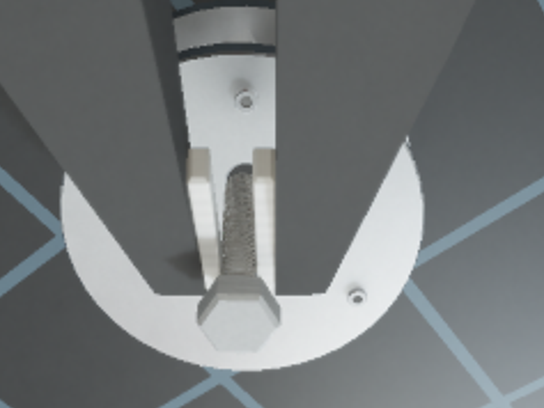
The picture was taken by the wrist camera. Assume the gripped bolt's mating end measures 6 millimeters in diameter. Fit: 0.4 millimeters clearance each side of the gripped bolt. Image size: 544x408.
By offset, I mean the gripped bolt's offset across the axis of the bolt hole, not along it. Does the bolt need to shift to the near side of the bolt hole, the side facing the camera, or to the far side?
far
